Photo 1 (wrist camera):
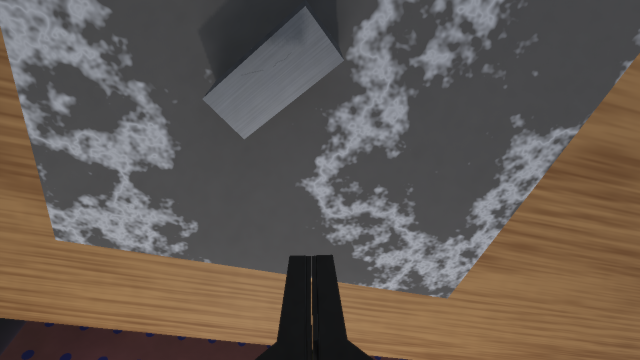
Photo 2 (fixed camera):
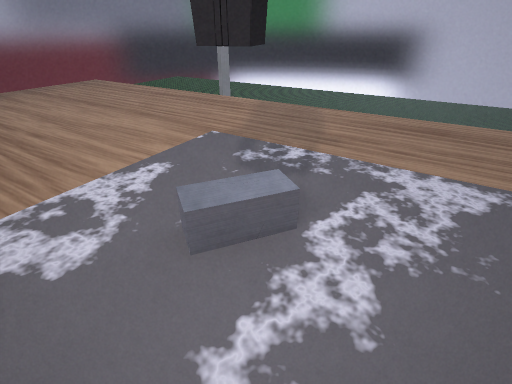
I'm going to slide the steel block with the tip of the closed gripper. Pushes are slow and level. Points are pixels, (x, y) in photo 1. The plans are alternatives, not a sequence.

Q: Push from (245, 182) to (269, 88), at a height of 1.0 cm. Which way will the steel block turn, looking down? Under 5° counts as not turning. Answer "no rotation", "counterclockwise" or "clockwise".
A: clockwise

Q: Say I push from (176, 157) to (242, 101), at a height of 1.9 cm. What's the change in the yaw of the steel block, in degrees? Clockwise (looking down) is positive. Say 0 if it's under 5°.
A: 0

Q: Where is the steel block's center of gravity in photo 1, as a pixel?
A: (273, 71)

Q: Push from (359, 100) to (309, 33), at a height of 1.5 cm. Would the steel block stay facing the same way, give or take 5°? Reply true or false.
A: false

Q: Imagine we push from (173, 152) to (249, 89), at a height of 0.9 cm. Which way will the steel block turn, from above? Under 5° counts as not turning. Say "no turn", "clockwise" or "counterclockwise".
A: no turn

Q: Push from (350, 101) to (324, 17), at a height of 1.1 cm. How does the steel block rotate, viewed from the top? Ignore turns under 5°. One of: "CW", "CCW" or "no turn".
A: CCW

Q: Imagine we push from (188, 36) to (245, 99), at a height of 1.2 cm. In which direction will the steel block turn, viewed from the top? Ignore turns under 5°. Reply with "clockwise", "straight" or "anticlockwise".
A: anticlockwise

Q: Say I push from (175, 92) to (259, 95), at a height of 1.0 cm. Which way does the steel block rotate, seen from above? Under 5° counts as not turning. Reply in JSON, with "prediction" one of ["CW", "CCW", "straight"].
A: {"prediction": "CCW"}

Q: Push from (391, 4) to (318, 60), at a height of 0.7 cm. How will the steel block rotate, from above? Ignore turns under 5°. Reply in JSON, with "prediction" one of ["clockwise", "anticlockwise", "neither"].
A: {"prediction": "clockwise"}

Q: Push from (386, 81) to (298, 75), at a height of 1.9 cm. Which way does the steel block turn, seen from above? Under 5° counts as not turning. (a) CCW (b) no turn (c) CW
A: a

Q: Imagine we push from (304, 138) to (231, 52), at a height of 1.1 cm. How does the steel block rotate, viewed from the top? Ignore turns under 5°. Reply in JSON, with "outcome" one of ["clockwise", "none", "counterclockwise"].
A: {"outcome": "clockwise"}
